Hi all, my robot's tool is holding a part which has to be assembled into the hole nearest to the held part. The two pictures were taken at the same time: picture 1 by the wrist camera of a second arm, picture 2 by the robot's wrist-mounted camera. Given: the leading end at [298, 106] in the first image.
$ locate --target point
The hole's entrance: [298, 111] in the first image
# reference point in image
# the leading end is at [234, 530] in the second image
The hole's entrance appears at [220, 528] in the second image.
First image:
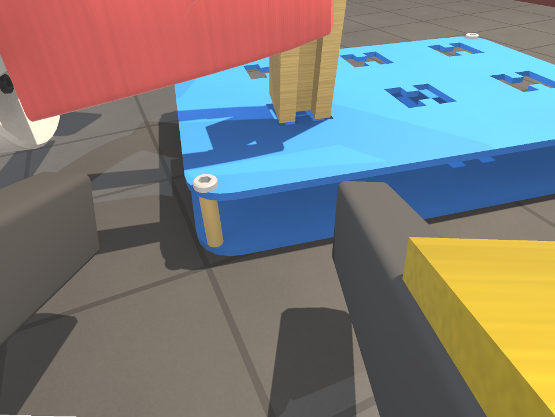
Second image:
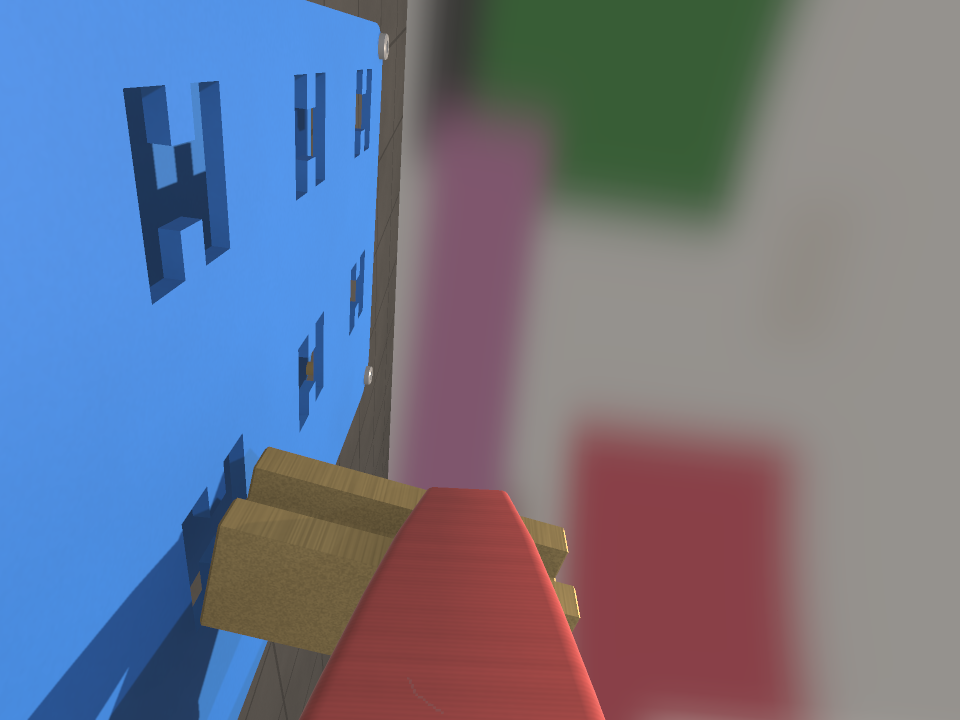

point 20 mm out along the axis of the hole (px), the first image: [298, 56]
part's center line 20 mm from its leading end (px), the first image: [302, 55]
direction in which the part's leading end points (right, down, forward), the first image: [-0.01, 0.66, 0.75]
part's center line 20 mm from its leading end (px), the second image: [362, 562]
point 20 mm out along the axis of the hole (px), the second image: [352, 542]
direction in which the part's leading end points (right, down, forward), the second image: [-0.95, -0.29, -0.13]
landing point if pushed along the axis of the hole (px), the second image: [221, 528]
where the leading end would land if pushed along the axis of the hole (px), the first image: [298, 111]
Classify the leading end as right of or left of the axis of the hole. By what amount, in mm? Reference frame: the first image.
0 mm
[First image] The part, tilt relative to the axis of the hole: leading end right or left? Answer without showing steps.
left
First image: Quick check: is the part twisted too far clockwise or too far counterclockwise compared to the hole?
clockwise
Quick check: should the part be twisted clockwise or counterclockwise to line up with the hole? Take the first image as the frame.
counterclockwise
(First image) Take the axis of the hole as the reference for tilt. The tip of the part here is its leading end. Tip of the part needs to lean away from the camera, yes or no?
No
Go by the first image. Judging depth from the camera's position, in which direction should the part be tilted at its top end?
Away from the camera's position
